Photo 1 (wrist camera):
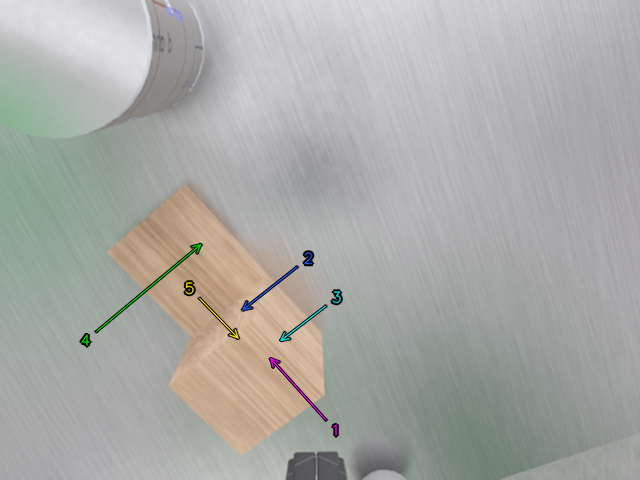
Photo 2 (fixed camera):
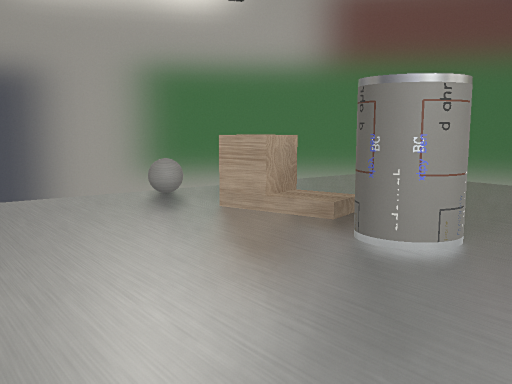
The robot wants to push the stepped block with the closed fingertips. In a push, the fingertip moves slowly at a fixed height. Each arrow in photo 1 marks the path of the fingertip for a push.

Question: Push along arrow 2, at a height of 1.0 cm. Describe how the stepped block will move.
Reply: It slides, and turns counterclockwise by about 20° (seen from above).

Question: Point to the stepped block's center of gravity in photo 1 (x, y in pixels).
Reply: (239, 336)
